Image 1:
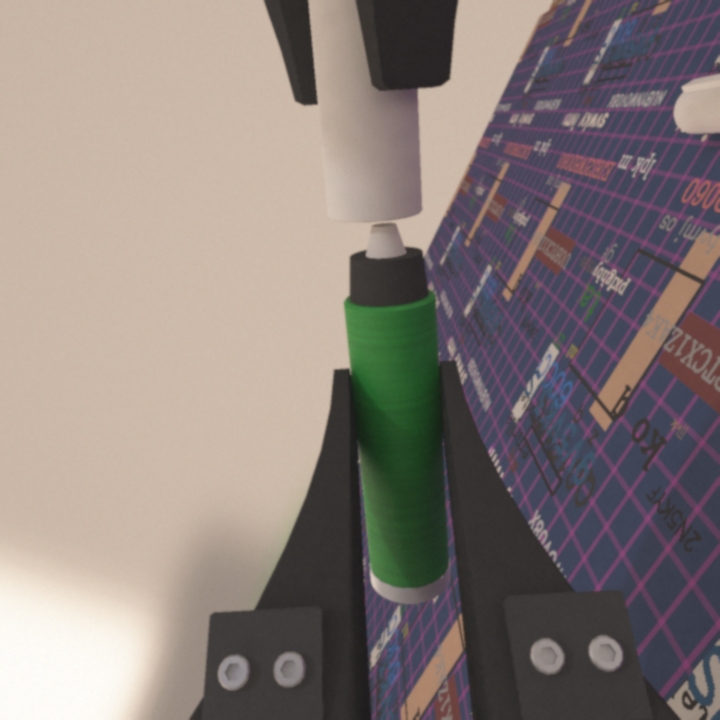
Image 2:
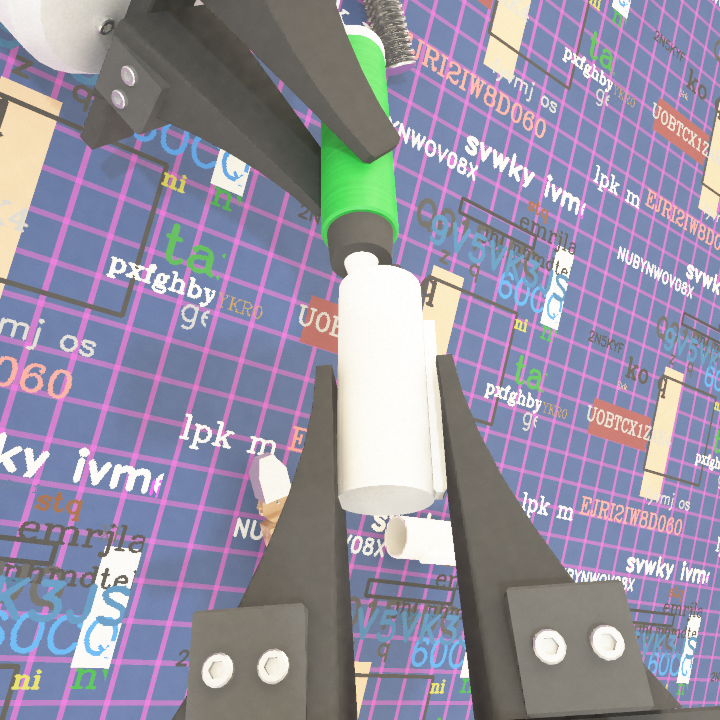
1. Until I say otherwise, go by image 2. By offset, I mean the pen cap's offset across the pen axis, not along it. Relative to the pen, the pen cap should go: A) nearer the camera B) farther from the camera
A
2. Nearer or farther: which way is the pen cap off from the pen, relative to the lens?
Farther
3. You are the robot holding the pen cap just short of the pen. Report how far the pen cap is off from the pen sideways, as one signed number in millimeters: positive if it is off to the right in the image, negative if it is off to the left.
+3.9 mm
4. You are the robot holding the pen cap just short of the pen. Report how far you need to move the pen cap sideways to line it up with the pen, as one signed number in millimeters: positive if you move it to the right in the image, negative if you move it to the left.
-3.9 mm
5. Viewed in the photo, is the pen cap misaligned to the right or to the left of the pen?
Right
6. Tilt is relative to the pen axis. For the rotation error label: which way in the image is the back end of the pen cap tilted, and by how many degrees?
Left, 1.6°
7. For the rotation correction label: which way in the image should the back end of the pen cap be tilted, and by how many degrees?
Right, 1.6°
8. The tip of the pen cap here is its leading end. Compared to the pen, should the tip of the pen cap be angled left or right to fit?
Left.
